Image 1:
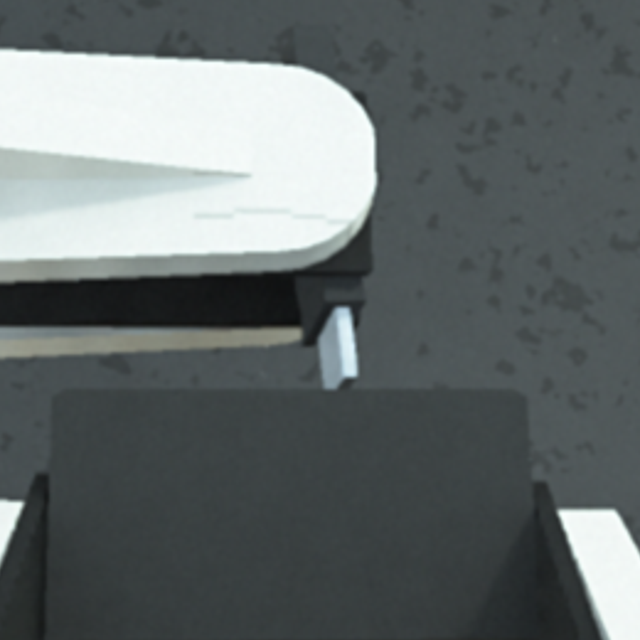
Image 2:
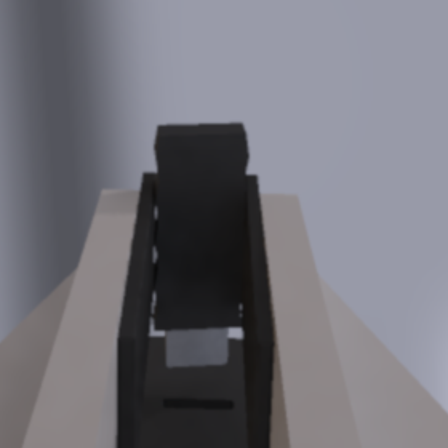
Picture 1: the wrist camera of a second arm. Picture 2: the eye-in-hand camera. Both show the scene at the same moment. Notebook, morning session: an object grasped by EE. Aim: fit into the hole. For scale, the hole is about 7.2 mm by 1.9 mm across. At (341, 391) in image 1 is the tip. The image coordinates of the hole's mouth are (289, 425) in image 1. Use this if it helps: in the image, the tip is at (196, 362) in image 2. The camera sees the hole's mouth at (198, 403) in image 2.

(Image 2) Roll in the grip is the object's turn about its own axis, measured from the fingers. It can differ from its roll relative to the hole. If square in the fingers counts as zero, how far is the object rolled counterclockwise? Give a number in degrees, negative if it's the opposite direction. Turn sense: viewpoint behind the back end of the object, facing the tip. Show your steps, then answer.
Across its tip, its midline runs from (165, 364) to (226, 361)
Square in the fingers, that would run from (164, 362) to (227, 363)
So it's rolled about 7° counterclockwise
Final answer: +7

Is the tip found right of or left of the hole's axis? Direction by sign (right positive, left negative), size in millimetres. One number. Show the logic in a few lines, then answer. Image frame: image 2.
Tip at (196, 362), hole at (198, 403)
Gap along the axis ≈ 2.5 mm
Pushed straight in, it lands at (195, 384)
Its miss has a component of 3.1 px left
Scale that way ≈ 9.97 px/mm
Offset = 3.1 / 9.97 = 0.3 mm
Final answer: -0.3

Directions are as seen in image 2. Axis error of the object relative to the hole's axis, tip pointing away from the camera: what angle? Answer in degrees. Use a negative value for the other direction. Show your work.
If it were straight, the object would be seen about 61° from end-on
It's seen about 56° from end-on
Its back end leans 61 - 56 = 5° towards the camera, so its tip points away from the camera
Final answer: +5

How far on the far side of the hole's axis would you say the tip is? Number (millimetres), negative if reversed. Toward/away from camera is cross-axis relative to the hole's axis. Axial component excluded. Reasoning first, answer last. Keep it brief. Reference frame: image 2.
Image 2: tip at (196, 362), hole at (198, 403)
Image 1: tip at (341, 391), hole at (289, 425)
Let g be the gap along the axis, d the offset away from image 2's camera, and s the offset to the right in image 2
s ≈ -0.3 mm
In image 2 it looks 4.0 mm out along the axis: 0.86 g + 0.51 d = 4.0
In image 1 it looks 3.6 mm across the axis (right is positive): 1.0 d + 0.05 s = 3.6
Solving: g = 2.5 mm, d = 3.6 mm
Final answer: +3.6

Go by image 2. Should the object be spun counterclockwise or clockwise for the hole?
Clockwise

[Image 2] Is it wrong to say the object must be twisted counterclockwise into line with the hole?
Yes
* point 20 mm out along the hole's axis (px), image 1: (284, 153)
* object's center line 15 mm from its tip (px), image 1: (317, 188)
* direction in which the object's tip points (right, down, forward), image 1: [0.10, 0.94, -0.34]
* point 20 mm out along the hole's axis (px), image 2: (203, 215)
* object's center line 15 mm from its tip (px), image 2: (199, 231)
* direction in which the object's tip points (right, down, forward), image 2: [-0.02, 0.93, 0.36]
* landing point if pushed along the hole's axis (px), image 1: (342, 426)
